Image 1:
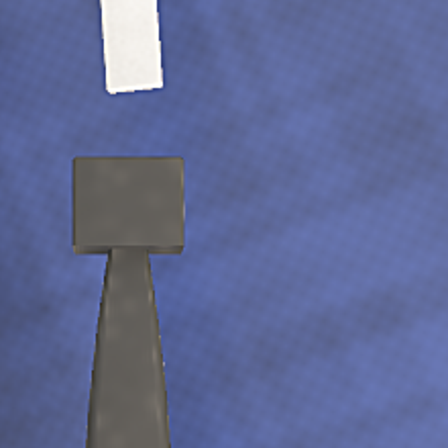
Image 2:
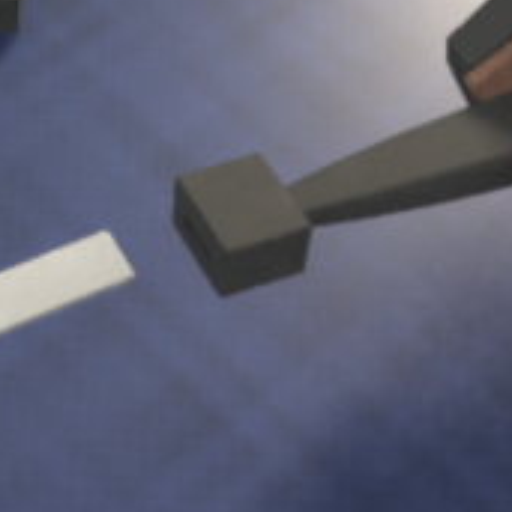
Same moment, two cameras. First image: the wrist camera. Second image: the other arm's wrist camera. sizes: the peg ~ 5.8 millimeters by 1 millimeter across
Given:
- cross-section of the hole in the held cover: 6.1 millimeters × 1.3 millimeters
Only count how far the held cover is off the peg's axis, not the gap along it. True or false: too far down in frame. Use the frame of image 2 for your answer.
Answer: True
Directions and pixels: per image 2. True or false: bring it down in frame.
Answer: False
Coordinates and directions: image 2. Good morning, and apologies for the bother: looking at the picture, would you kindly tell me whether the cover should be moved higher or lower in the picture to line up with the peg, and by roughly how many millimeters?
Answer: Higher, by 1.3 mm
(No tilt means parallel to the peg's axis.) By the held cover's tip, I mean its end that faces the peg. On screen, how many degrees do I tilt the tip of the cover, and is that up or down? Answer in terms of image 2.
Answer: 5°, down
